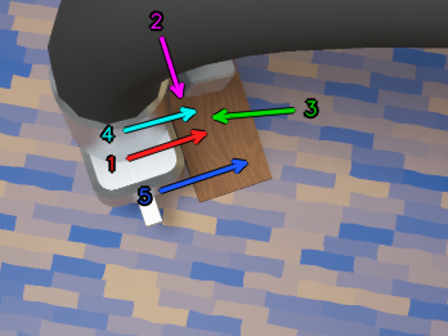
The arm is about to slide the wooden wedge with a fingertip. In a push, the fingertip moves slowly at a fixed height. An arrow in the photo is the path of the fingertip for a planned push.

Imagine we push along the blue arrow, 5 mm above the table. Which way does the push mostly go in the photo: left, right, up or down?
right

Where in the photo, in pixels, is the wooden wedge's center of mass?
[210, 116]

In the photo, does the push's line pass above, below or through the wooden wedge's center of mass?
Below it

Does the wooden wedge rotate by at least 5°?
Yes.
